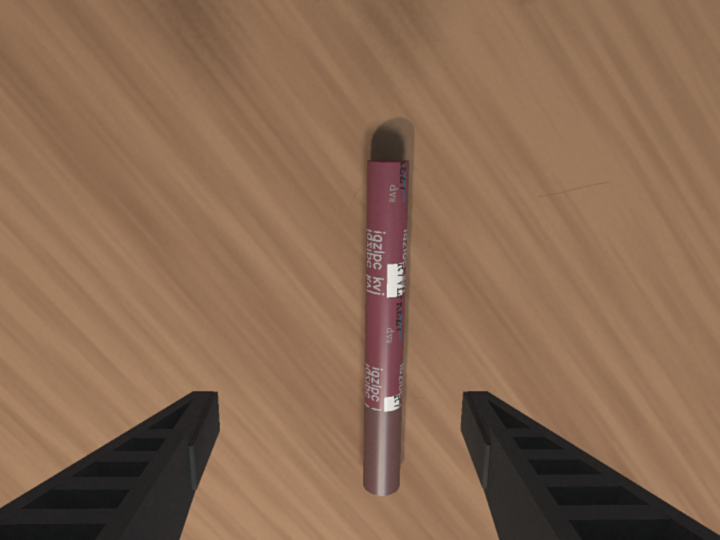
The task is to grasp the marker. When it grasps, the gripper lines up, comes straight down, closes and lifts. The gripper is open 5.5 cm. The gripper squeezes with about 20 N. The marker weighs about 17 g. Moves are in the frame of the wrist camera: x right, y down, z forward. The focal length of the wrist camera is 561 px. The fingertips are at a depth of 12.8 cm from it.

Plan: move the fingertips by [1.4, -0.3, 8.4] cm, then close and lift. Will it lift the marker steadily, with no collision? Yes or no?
No

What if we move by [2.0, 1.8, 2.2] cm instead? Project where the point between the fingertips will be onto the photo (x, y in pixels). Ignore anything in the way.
[419, 456]

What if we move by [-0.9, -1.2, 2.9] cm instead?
[313, 341]

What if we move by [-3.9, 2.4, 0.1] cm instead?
[171, 513]

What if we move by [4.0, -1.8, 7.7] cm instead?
[458, 308]

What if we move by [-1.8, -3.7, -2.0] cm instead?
[245, 241]

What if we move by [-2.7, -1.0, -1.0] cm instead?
[209, 373]

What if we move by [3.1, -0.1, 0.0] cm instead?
[476, 405]
